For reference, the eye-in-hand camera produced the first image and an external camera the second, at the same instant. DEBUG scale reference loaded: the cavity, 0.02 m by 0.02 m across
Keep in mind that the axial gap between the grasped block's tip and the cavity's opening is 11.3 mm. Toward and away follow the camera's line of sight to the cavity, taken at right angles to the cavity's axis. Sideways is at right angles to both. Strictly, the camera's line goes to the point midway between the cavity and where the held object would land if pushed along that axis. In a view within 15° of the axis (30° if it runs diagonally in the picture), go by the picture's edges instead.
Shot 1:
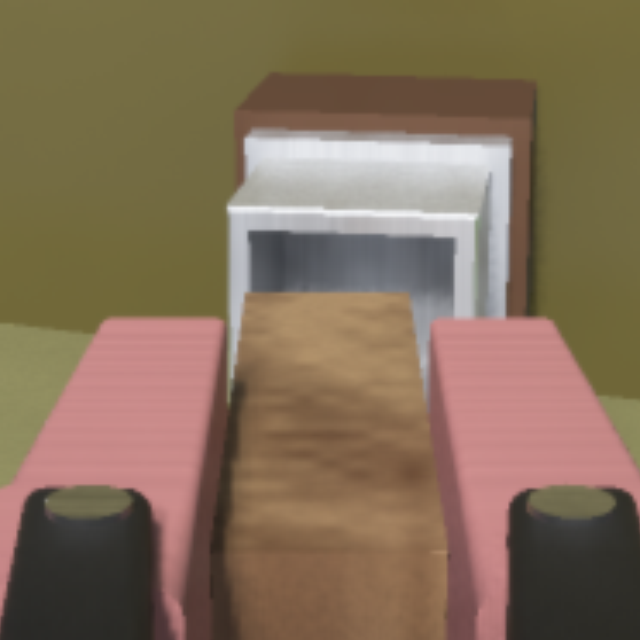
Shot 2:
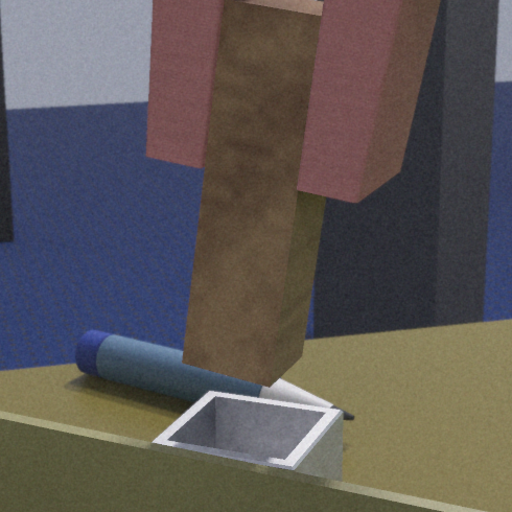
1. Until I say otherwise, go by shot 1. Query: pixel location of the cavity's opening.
[350, 332]
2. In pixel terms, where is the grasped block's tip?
[326, 370]
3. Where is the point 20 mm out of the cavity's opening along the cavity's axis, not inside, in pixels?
[322, 403]
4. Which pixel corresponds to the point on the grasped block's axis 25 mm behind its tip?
[327, 472]
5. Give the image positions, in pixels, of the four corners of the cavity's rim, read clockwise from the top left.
[248, 229], [455, 237], [450, 433], [251, 423]
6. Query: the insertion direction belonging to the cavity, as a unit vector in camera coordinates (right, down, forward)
[0.14, -0.32, 0.94]
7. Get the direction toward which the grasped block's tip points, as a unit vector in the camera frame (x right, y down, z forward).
[0.00, -0.32, 0.95]
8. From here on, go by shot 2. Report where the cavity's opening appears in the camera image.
[248, 426]
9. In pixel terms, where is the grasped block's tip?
[243, 359]
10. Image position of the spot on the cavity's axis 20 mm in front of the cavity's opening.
[247, 308]
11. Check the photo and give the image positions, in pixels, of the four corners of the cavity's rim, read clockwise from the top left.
[166, 440], [215, 396], [326, 412], [285, 459]
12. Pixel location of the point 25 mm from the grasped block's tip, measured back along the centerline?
[263, 210]
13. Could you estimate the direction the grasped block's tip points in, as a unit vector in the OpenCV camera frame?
[-0.11, 0.93, 0.34]
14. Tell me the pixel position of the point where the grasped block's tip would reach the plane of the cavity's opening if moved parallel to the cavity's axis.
[243, 425]
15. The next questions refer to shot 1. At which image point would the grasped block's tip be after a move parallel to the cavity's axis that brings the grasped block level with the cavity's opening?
[342, 332]
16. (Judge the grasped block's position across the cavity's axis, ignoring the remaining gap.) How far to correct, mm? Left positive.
-1 mm
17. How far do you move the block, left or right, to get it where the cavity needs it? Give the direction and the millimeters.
1 mm right
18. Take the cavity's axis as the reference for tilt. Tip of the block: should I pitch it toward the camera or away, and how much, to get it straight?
Toward, 3°
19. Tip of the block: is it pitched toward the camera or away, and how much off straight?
Away, 3°
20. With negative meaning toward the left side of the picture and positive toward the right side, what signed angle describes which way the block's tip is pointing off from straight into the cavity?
-7°
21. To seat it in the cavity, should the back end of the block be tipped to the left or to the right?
left
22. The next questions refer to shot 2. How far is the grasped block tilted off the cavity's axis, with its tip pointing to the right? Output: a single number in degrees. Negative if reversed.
-7
